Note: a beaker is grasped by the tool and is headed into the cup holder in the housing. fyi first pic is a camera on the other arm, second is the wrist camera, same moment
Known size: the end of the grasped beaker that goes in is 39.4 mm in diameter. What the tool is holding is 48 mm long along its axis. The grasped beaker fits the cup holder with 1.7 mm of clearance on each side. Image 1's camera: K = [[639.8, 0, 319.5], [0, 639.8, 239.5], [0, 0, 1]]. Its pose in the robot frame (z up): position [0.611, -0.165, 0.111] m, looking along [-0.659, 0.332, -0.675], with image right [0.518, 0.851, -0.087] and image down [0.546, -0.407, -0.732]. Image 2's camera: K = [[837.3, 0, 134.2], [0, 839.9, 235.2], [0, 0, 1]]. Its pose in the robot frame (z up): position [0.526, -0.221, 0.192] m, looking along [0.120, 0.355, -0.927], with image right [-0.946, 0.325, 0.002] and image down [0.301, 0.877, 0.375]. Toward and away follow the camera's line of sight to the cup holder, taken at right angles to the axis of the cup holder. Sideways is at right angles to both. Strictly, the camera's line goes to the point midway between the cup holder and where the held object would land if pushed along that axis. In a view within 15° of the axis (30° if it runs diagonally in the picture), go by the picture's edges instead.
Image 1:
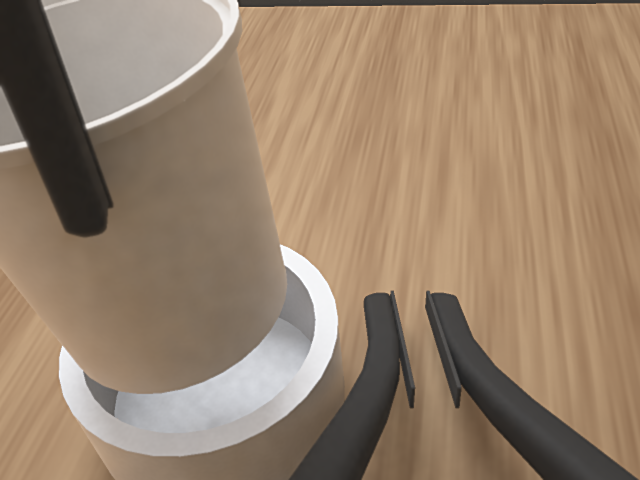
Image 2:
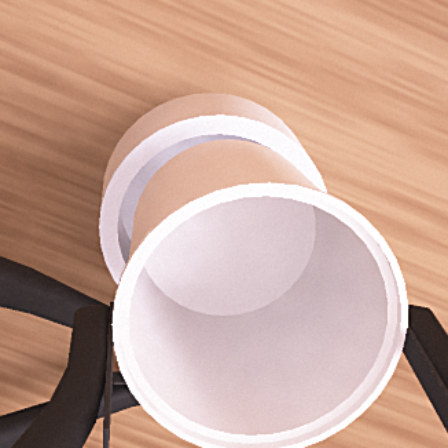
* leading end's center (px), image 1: (178, 298)
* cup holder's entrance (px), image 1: (199, 328)
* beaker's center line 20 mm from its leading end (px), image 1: (138, 214)
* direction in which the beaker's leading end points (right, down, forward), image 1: [0.16, 0.72, 0.68]
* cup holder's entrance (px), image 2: (214, 228)
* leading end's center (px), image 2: (226, 231)
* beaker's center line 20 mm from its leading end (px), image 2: (237, 264)
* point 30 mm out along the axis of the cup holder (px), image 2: (229, 288)
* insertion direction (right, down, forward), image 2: [0.00, -0.38, 0.93]
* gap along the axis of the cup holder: 7 mm
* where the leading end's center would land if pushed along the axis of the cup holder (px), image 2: (222, 219)
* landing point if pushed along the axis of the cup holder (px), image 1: (187, 324)
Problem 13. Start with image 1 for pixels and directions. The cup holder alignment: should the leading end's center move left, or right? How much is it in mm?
2 mm right
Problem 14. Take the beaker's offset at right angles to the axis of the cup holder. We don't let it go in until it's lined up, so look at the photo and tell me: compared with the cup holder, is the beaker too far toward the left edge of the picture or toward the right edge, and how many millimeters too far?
Toward the left edge, 2 mm
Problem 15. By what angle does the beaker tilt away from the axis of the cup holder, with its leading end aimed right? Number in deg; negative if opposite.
4
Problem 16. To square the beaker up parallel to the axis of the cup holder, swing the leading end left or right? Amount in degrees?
4° left
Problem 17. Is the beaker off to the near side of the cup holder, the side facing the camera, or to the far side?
far
